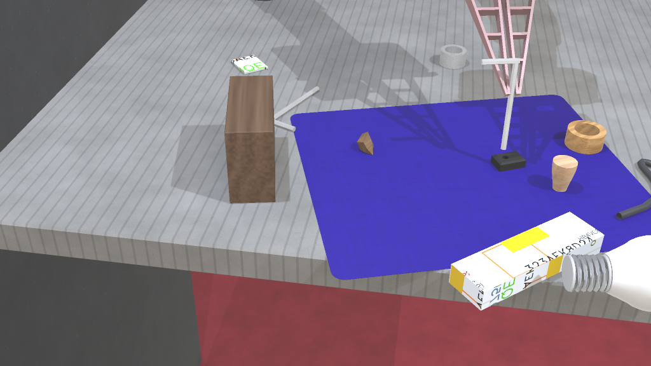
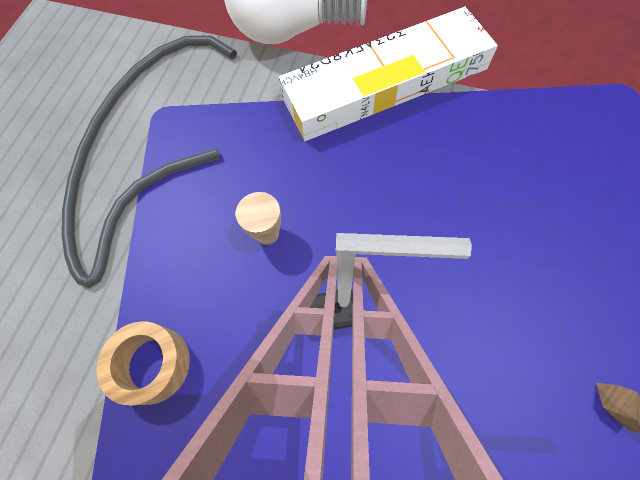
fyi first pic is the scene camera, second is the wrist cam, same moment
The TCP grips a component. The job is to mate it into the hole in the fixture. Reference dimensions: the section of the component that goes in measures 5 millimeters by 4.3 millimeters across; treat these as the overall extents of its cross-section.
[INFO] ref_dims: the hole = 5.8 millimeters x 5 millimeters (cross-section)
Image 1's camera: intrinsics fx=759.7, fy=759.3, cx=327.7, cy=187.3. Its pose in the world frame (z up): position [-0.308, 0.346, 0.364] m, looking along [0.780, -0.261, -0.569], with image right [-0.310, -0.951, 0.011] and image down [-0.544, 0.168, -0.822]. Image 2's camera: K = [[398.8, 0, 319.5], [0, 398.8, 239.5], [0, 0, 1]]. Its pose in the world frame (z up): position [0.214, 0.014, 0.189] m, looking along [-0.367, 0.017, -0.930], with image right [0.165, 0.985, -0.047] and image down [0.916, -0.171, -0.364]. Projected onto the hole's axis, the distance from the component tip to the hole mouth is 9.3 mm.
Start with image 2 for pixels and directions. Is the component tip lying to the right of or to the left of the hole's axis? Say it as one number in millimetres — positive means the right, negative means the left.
3.5

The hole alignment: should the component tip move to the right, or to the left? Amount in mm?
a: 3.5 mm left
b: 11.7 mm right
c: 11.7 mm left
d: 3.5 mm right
a

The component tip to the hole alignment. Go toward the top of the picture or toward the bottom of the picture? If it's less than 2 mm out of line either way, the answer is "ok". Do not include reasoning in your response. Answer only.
ok

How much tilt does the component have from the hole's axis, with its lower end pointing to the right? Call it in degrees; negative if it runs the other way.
0

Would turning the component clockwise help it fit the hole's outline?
No.

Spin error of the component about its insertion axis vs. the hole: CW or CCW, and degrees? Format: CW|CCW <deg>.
CW 13

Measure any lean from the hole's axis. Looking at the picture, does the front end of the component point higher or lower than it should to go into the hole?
higher

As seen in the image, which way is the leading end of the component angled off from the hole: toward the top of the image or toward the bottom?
top
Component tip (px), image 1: (503, 148)
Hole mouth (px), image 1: (505, 157)
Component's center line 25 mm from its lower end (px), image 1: (507, 123)
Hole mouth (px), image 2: (336, 307)
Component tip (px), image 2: (343, 302)
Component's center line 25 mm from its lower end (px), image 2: (344, 290)
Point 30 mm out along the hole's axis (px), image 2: (335, 291)
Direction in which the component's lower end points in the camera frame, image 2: [0.05, 0.32, 0.95]
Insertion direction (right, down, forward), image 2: [0.05, 0.36, 0.93]
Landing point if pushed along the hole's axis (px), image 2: (343, 306)
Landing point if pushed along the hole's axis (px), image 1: (501, 158)
